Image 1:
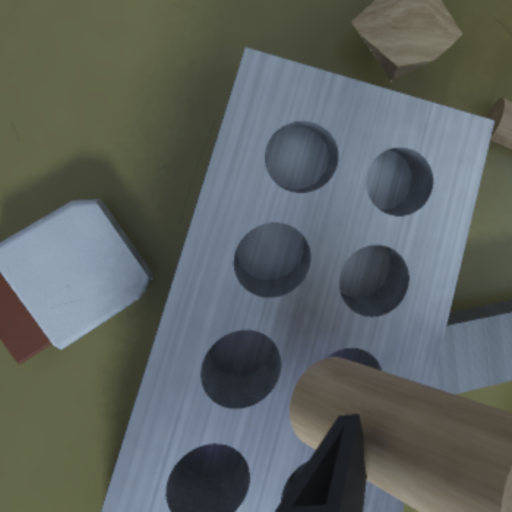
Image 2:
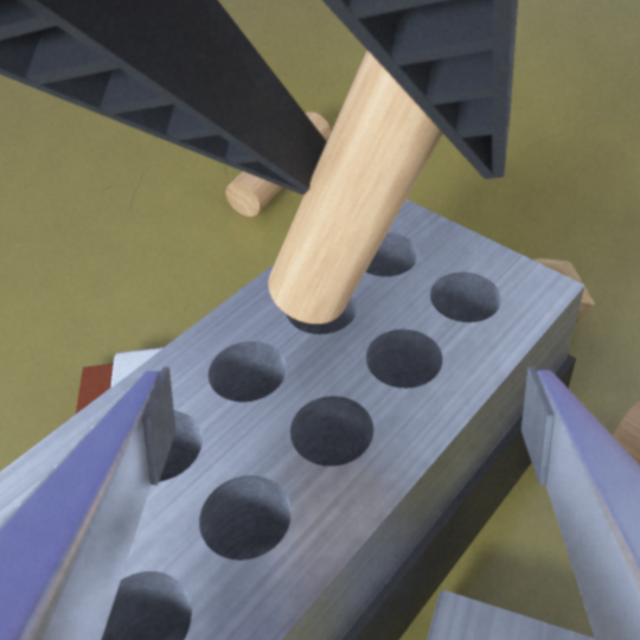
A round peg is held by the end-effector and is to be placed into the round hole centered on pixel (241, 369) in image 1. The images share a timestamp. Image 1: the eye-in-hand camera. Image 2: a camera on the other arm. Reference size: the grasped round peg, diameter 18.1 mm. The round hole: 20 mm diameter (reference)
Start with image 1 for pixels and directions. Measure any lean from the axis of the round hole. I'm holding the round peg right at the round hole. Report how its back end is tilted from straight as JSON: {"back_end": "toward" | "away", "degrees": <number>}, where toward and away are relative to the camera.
{"back_end": "toward", "degrees": 2}
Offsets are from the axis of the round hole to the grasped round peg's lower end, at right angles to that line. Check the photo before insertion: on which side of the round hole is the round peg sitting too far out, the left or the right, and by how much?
The right, 18.7 mm
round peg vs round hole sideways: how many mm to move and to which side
18.7 mm, left
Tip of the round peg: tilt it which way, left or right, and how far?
21° to the right
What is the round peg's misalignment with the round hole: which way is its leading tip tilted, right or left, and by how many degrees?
Left, 21 degrees
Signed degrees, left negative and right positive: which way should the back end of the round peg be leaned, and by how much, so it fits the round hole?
-21°
